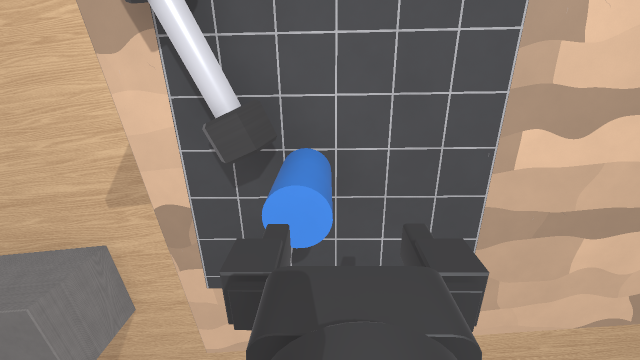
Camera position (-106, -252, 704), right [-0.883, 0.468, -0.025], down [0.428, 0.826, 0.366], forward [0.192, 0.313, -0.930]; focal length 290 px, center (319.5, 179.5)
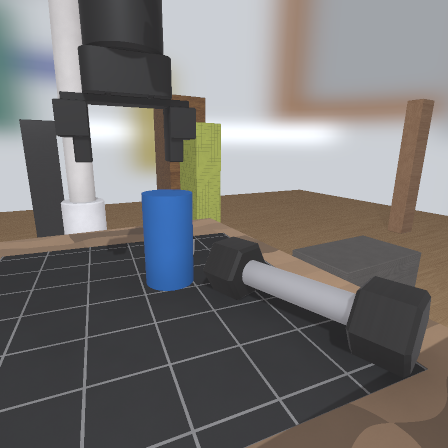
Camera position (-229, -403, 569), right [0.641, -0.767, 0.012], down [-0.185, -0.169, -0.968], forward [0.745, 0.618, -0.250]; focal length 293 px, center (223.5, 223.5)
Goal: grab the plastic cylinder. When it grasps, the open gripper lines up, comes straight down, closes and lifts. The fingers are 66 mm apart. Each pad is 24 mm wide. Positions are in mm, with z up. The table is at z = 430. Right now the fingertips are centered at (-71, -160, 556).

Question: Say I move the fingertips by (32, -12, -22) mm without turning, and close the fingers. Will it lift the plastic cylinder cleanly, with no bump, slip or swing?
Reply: No

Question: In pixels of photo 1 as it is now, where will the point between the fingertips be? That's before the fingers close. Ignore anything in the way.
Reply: (293, 227)

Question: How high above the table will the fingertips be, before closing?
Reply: 103 mm

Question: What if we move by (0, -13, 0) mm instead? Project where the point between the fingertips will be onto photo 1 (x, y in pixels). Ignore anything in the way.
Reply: (335, 223)

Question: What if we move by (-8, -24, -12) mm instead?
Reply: (337, 193)

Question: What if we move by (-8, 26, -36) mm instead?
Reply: (367, 235)

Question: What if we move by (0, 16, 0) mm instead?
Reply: (357, 260)
